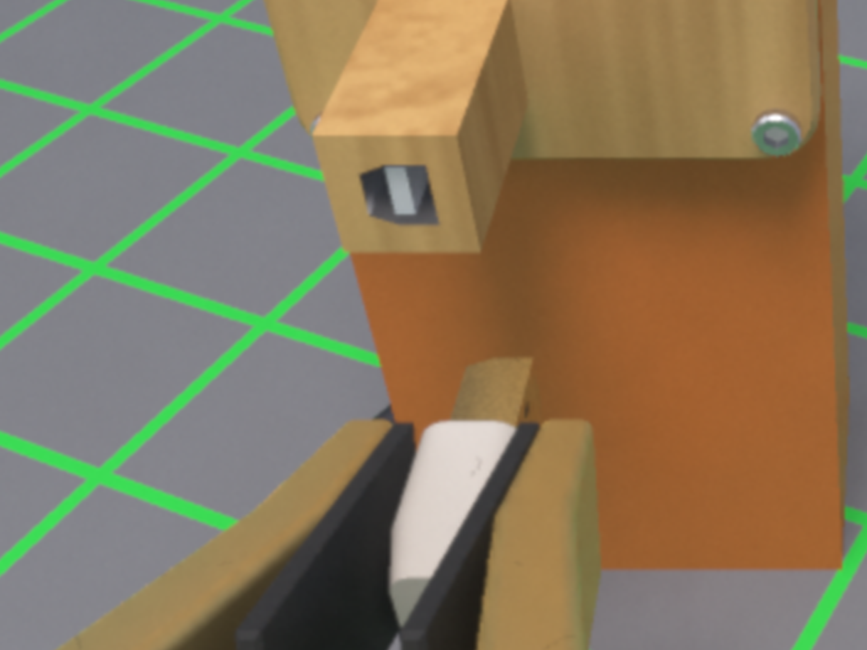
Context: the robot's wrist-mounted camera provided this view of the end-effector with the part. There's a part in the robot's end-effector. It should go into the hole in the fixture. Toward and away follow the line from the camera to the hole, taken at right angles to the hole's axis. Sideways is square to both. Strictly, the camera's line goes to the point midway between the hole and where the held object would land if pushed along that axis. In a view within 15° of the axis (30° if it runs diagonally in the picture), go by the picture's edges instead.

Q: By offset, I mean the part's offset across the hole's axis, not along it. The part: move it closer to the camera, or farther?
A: Closer
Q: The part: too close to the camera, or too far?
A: Too far
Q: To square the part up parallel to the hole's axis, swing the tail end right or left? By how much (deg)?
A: 0.0°
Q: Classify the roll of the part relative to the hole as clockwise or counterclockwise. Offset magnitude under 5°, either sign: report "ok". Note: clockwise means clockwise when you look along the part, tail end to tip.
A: ok
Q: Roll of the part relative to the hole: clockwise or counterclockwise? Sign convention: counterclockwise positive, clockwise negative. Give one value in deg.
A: 0.0
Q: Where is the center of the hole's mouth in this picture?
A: [398, 195]
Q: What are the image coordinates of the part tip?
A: [504, 384]
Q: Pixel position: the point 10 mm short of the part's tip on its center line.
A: [486, 451]
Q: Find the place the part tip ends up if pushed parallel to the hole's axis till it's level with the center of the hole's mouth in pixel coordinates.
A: [529, 295]
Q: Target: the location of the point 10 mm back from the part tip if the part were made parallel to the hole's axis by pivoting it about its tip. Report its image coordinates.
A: [486, 451]
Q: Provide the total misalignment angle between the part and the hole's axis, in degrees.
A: 0.1
